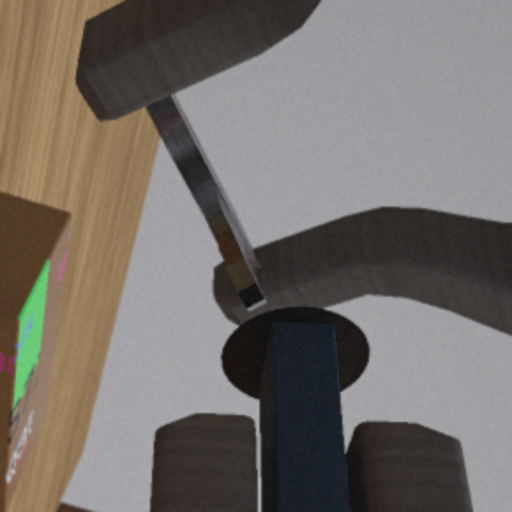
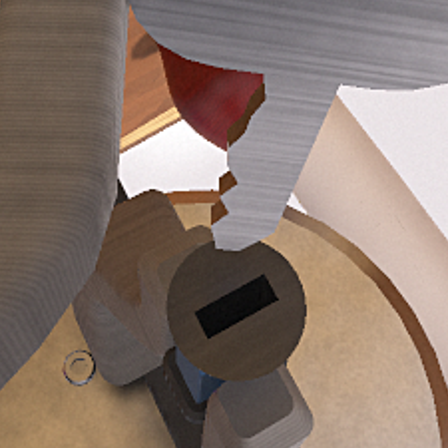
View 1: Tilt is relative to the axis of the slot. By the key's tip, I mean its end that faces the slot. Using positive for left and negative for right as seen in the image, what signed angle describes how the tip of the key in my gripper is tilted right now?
-12°
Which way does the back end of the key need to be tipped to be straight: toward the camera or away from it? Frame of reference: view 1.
The back end needs to be tipped toward the camera.
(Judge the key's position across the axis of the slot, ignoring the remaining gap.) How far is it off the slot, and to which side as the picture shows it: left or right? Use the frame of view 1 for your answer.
3.6 mm to the left
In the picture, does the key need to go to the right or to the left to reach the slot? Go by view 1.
It needs to go to the right.
